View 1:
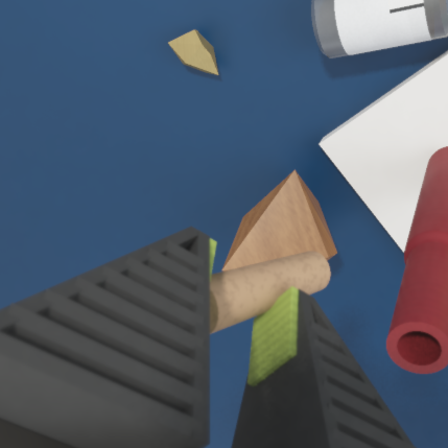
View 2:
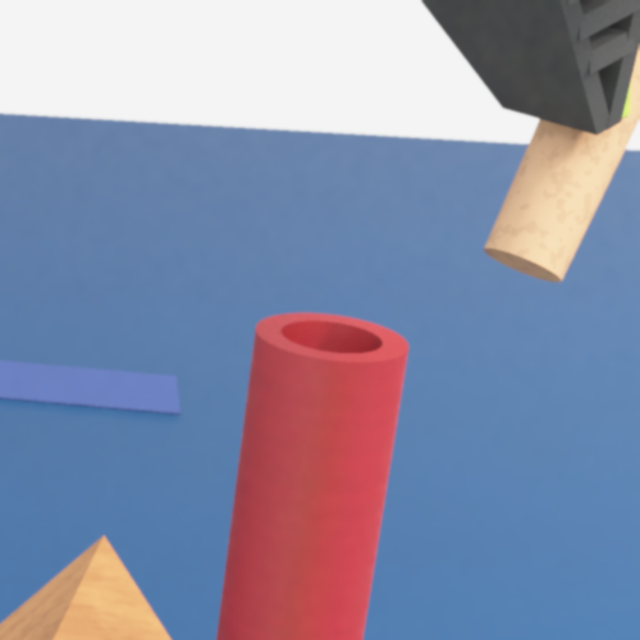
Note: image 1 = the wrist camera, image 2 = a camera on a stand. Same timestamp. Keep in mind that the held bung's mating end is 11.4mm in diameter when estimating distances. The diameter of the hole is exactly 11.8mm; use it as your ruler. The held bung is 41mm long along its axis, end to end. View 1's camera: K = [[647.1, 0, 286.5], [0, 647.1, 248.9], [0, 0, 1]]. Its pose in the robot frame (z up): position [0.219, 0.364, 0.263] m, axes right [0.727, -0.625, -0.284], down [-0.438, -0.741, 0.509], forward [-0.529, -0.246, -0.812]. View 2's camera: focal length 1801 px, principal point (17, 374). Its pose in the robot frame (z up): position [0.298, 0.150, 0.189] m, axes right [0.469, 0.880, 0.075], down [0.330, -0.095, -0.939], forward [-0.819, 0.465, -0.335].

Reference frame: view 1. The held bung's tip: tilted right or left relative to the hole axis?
right
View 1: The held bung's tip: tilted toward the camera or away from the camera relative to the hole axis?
away
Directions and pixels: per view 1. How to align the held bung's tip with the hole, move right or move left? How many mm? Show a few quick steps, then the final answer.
Tip at (313, 271), hole at (419, 348)
Gap along the axis ≈ 4.0 mm
Pushed straight in, it lands at (317, 262)
Its miss has a component of 122.6 px left
Scale that way ≈ 3.83 px/mm
Offset = 122.6 / 3.83 = 32.0 mm
=> right, 32.0 mm
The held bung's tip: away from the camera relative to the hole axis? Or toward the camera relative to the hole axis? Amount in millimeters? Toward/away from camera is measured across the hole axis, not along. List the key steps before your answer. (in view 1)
View 1: tip at (313, 271), hole at (419, 348)
View 2: tip at (522, 265), hole at (331, 336)
Let g be the gap along the axis, d the offset away from view 1's camera, and s the offset to the right in view 1
s ≈ -32.0 mm
In view 1 it looks -13.7 mm out along the axis: 0.64 g + 0.76 d + 0.11 s = -13.7
In view 2 it looks 12.3 mm out along the axis: 0.95 g + 0.06 d - 0.29 s = 12.3
Solving: g = 4.3 mm, d = -17.0 mm
=> toward, 17.0 mm
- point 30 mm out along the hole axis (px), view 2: (368, 80)
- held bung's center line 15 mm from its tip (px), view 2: (570, 158)
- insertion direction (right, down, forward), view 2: [-0.08, 0.94, 0.34]
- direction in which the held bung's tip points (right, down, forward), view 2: [-0.42, 0.91, -0.01]
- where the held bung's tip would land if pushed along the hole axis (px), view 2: (517, 295)
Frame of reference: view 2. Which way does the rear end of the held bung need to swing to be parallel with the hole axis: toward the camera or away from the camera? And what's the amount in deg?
toward, 24°
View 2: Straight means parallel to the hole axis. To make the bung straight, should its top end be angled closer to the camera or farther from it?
It should be angled closer to the camera.
